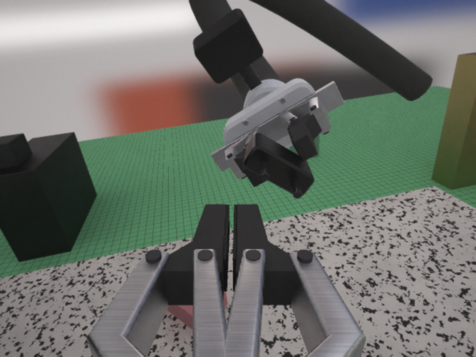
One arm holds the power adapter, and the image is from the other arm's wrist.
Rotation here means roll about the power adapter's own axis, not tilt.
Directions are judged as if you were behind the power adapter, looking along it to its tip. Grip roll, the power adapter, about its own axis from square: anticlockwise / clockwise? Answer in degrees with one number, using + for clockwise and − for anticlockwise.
28

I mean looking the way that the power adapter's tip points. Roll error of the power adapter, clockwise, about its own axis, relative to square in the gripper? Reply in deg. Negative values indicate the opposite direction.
28
